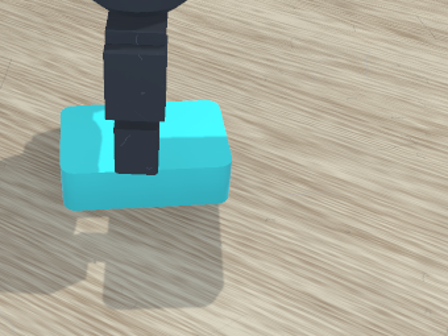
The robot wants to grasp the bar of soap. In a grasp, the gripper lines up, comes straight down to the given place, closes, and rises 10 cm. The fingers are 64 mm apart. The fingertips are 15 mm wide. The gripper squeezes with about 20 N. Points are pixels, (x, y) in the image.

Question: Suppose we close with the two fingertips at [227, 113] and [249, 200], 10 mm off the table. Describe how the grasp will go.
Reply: A finger catches its edge, and pushes it aside.
